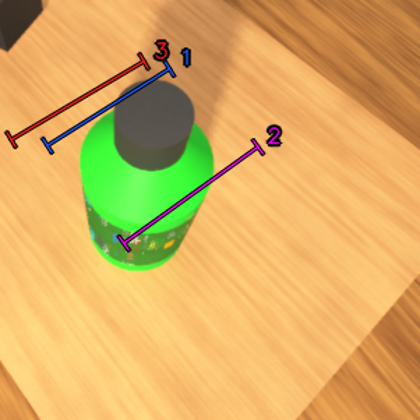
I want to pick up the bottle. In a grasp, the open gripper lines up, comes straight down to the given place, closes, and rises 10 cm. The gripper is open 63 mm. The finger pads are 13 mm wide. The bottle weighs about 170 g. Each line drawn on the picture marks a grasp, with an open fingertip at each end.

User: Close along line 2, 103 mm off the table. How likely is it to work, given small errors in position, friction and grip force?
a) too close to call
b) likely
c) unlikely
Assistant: c
